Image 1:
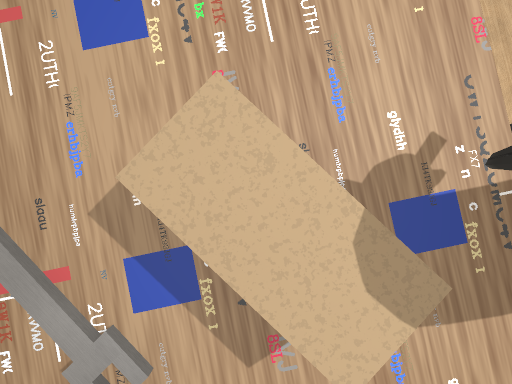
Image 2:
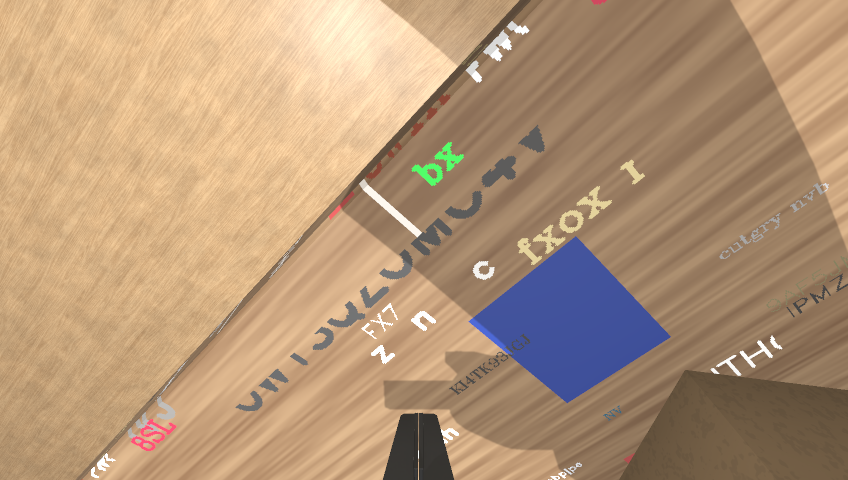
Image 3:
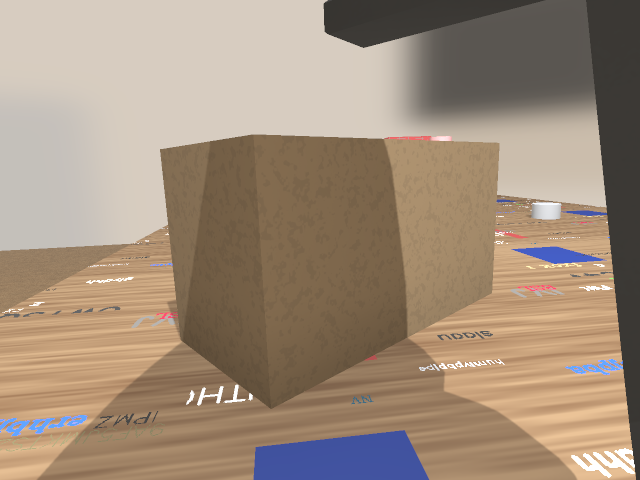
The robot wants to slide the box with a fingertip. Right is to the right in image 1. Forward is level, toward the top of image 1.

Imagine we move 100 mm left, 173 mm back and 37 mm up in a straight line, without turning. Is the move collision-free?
Yes.
